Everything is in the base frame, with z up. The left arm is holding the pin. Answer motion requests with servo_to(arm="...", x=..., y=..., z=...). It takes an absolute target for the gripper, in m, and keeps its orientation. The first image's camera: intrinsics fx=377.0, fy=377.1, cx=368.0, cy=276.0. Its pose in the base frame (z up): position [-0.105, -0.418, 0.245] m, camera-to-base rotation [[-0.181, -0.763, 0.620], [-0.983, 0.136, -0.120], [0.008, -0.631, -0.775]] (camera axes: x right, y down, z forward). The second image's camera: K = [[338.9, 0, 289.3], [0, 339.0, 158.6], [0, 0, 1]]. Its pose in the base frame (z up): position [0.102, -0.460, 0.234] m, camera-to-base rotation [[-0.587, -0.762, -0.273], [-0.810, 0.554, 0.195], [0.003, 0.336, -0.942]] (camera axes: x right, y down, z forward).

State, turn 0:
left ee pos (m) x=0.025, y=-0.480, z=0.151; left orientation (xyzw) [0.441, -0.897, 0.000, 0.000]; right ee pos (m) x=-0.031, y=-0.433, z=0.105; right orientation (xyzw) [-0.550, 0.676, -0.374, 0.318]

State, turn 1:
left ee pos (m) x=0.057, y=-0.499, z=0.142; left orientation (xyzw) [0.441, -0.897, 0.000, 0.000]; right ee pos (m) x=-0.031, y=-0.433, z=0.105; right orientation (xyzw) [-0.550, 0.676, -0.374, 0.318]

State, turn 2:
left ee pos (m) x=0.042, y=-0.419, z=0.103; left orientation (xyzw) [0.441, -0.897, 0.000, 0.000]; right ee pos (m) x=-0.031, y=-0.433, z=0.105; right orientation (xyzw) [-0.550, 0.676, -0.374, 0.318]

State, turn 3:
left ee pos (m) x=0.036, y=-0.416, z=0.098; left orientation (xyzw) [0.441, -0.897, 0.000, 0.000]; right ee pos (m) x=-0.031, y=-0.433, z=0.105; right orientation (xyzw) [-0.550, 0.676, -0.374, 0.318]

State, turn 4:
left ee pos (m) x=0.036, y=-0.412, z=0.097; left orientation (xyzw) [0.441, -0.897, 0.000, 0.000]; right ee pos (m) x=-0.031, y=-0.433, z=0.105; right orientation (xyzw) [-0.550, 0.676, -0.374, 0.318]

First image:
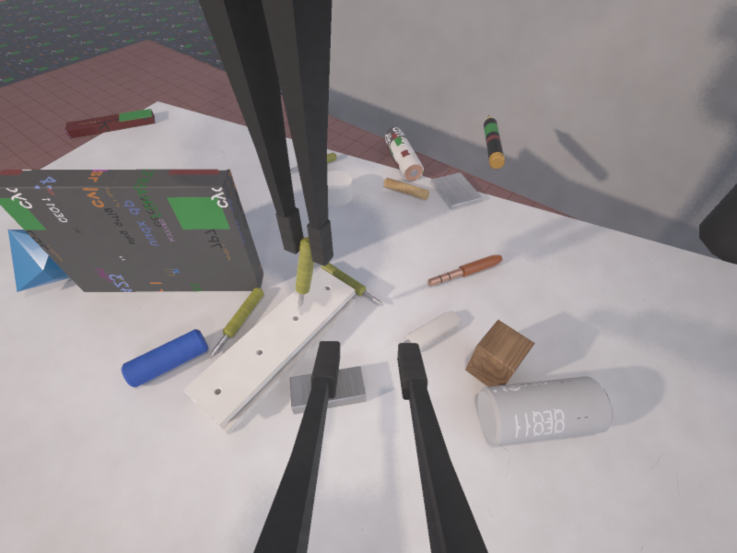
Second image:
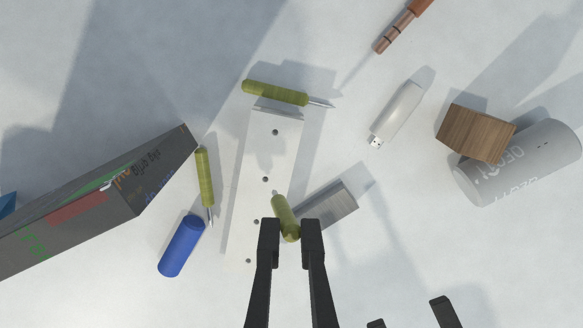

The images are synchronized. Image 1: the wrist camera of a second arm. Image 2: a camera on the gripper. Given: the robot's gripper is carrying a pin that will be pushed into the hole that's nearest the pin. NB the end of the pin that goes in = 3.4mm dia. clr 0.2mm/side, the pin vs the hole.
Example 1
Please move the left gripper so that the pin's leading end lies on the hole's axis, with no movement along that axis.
servo_to(arm="left", x=0.040, y=-0.407, z=0.097)
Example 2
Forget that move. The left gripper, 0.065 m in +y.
servo_to(arm="left", x=0.036, y=-0.347, z=0.097)
